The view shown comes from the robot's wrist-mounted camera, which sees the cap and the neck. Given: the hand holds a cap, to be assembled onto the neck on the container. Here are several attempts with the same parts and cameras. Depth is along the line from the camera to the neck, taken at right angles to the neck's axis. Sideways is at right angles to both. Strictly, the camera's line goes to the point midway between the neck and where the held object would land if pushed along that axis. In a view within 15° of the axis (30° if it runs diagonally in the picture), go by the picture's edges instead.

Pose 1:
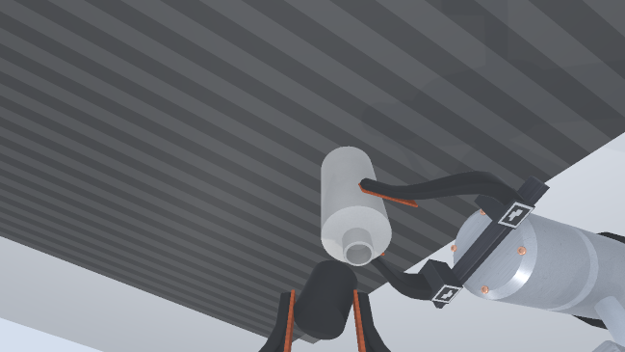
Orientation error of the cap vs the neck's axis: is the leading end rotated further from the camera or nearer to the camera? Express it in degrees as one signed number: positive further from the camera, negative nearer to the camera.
6

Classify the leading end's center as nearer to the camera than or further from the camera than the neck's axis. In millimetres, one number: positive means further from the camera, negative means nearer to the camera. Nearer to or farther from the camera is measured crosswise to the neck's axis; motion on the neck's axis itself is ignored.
-5.4

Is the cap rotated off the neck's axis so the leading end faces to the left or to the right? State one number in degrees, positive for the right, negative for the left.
16
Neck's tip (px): [358, 254]

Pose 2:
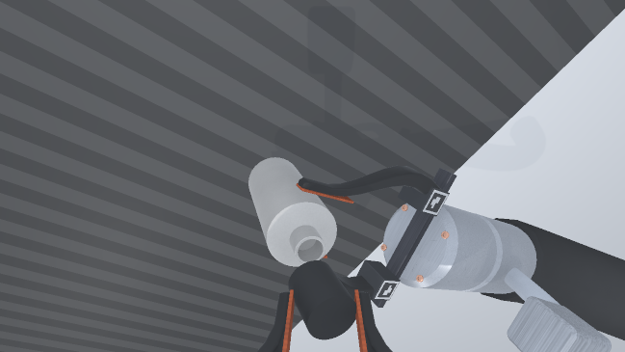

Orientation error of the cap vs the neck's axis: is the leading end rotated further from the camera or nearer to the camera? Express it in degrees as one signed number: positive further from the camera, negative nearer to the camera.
-3

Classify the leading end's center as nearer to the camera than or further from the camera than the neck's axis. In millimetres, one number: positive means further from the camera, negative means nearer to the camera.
1.7

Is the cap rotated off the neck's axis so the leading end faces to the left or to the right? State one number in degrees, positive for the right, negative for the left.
-4
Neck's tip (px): [310, 250]

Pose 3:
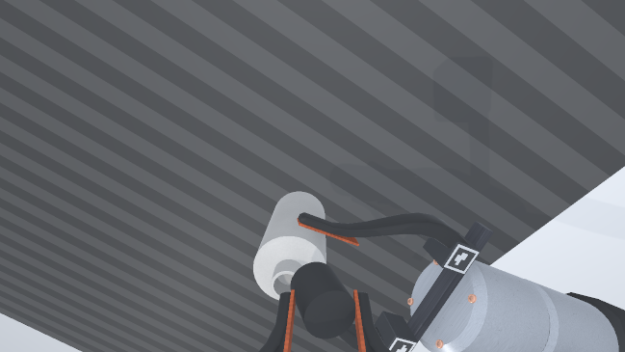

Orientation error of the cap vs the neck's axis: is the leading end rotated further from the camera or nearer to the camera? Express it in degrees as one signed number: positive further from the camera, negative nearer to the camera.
2

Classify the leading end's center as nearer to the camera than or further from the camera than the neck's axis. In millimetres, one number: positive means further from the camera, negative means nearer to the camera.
-7.3

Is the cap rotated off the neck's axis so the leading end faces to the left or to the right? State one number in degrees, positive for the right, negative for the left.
-17
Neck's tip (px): [287, 286]

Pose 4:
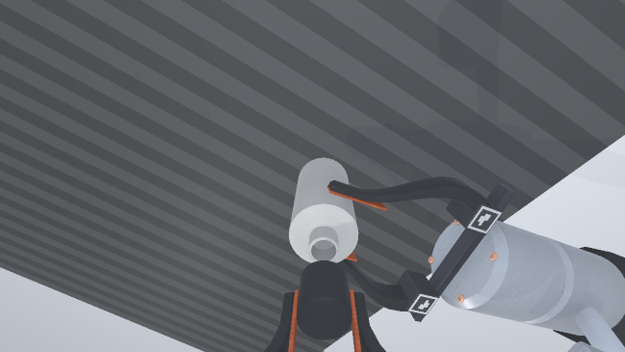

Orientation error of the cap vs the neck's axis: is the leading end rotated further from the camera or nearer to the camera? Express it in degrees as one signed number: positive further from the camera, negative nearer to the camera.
0

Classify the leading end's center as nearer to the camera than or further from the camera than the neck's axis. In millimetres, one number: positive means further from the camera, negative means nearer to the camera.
0.0

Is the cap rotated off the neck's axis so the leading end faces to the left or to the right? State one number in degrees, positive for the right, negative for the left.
0
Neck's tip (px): [323, 251]

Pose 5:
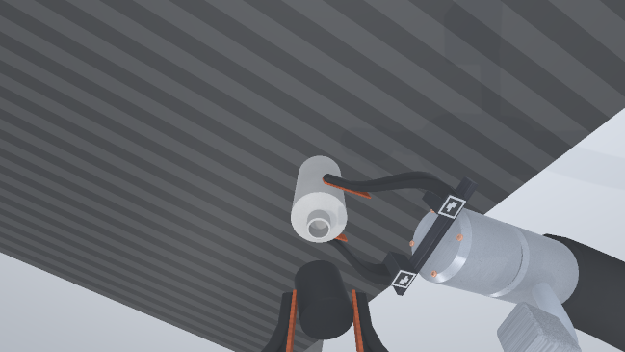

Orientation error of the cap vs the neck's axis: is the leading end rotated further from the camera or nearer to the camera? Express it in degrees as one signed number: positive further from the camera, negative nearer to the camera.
0

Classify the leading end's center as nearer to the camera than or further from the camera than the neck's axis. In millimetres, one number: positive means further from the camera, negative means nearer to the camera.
-10.7

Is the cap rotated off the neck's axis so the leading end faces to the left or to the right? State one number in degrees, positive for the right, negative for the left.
-10
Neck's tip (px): [318, 229]

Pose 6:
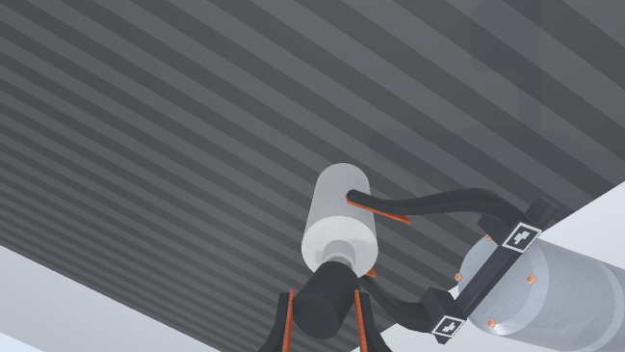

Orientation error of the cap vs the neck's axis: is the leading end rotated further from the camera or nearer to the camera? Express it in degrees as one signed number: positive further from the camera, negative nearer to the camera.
0

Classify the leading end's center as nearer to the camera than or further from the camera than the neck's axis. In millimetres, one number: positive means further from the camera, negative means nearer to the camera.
1.6

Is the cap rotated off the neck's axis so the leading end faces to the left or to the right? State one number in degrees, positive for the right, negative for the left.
20
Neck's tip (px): [338, 268]

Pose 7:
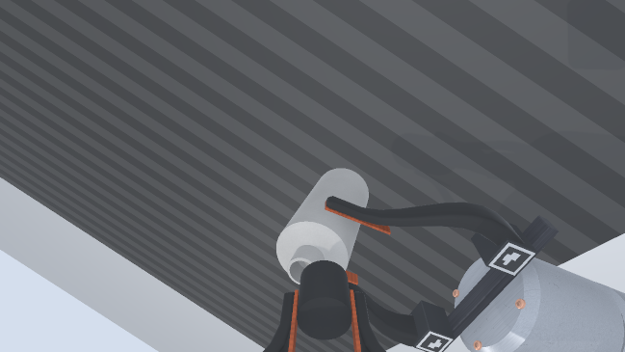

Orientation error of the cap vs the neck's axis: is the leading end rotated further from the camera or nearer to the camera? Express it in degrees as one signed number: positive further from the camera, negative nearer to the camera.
5

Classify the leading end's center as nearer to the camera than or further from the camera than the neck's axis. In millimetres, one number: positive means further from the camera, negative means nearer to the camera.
-6.0

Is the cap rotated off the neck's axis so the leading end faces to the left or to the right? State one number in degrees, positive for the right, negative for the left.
-13
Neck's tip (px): [302, 272]
